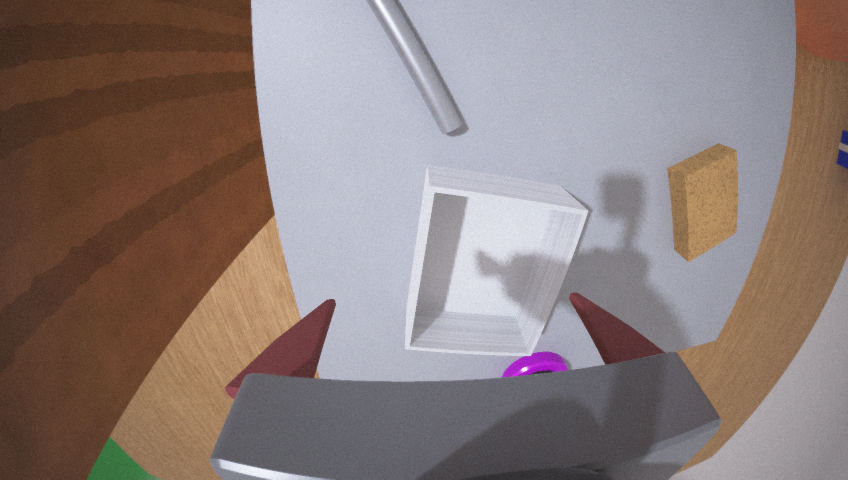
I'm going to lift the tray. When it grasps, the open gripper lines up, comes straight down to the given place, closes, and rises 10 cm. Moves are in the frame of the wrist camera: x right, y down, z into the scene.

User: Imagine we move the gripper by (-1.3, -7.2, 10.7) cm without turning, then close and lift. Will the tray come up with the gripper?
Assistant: No.

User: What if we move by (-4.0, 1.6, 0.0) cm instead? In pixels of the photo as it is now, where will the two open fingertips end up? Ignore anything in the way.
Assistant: (259, 332) and (485, 335)

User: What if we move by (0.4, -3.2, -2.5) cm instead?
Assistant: (327, 227) and (604, 224)
